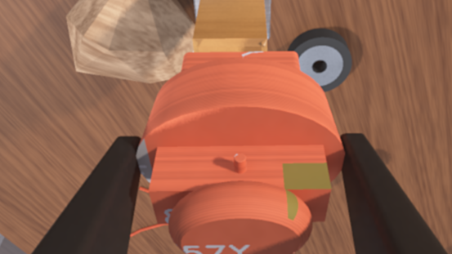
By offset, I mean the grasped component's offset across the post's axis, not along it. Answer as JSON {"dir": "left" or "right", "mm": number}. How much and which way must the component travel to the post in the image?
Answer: {"dir": "left", "mm": 3.7}
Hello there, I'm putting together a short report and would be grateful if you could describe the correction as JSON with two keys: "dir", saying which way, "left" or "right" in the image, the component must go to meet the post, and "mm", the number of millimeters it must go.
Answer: {"dir": "left", "mm": 3.7}
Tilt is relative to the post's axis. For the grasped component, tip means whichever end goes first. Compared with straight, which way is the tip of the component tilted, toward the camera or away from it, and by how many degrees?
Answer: Toward the camera, 3°
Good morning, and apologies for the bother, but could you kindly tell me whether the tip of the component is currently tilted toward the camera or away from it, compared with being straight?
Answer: Toward
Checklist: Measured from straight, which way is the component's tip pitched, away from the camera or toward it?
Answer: The tip is pitched 3° toward the camera.
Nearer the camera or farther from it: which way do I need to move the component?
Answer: Farther from it.
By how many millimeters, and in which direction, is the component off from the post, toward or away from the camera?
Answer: 4.8 mm toward the camera
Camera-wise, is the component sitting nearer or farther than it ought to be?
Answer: nearer
